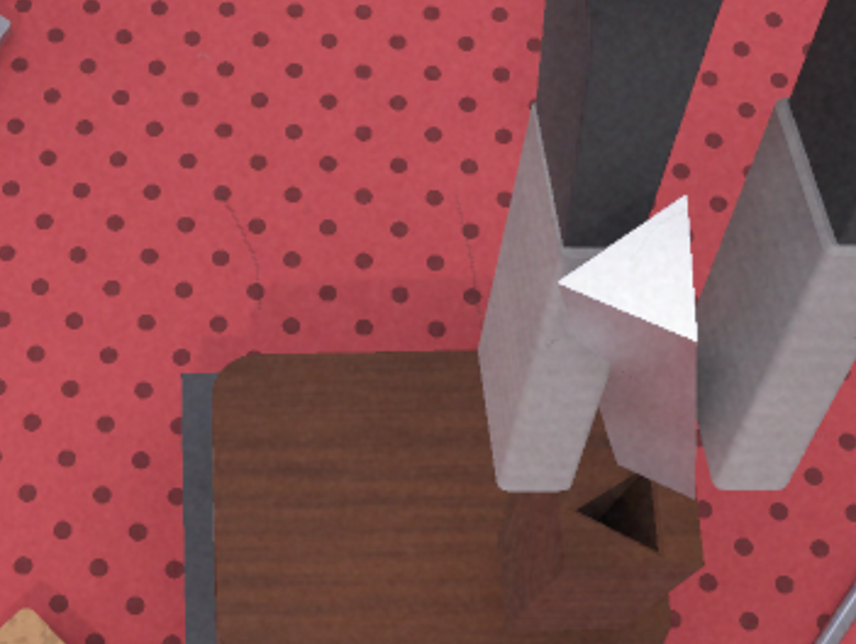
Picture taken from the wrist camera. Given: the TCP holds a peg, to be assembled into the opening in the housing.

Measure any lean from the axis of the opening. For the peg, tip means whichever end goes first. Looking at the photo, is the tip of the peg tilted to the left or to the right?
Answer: To the right.
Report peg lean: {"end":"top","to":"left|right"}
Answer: {"end":"top","to":"left"}
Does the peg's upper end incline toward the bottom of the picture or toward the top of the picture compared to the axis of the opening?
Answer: down
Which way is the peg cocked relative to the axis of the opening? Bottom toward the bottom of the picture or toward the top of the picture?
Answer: up
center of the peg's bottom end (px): (667, 460)
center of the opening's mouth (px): (628, 507)
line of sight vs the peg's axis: 9 degrees
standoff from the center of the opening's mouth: 22.5 mm
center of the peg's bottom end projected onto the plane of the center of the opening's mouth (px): (620, 508)
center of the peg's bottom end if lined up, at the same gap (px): (675, 459)
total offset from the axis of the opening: 1.1 mm
